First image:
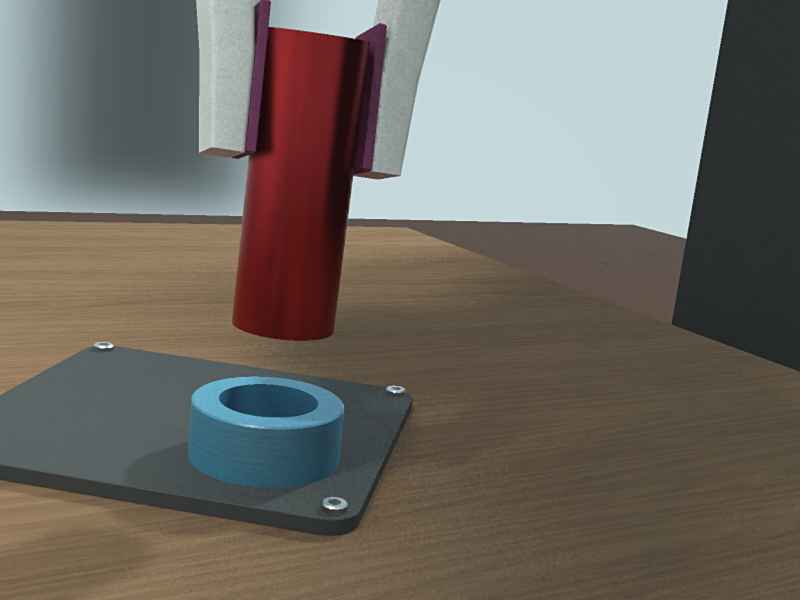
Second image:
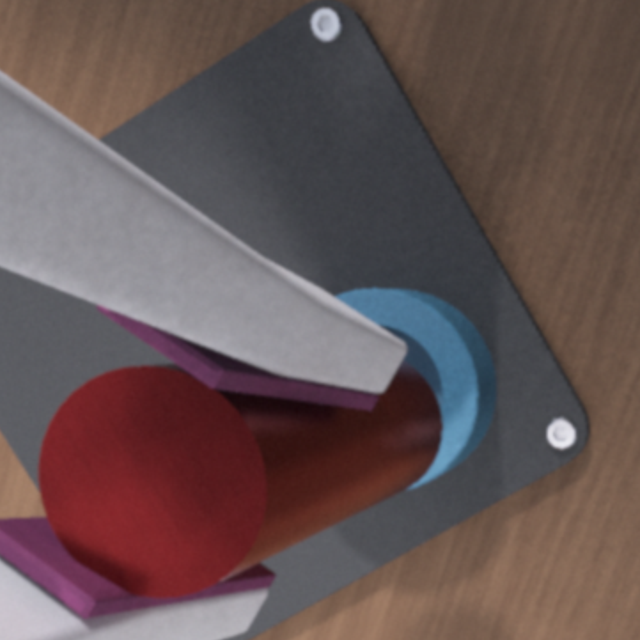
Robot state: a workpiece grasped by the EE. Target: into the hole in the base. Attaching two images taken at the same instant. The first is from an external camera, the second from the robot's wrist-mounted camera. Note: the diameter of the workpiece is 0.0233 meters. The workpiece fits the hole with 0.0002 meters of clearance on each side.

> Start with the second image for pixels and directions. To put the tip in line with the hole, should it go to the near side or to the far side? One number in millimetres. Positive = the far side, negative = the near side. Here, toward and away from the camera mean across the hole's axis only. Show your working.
The second image: tip at (370, 424), hole at (377, 392)
The first image: tip at (283, 326), hole at (268, 400)
Let g be the gap along the axis, d the offset away from the second image's camera, and s the offset downward in the second image
s ≈ 4.9 mm
In the second image it looks 2.3 mm out along the axis: 0.34 g + 0.94 d - 0.03 s = 2.3
In the first image it looks 16.9 mm out along the axis: 0.94 g + 0.16 d - 0.29 s = 16.9
Solving: g = 20.3 mm, d = -4.7 mm
So: 4.7
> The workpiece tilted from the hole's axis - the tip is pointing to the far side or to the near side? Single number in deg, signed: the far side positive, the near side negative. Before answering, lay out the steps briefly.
If it were straight, the workpiece would be seen about 21° from end-on
It's seen about 20° from end-on
Its rear end leans 21 - 20 = 1° to the near side, so its tip points to the far side
So: 1
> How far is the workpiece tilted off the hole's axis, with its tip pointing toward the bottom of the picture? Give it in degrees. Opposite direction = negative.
1
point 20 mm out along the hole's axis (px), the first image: (275, 319)
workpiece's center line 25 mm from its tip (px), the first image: (295, 218)
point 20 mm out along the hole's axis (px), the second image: (333, 403)
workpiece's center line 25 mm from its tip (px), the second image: (309, 441)
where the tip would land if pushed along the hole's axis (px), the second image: (410, 411)
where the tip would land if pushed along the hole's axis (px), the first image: (276, 409)
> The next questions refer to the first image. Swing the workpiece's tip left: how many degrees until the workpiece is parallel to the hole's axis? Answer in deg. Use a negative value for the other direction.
-2
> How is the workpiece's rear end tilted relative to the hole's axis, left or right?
right
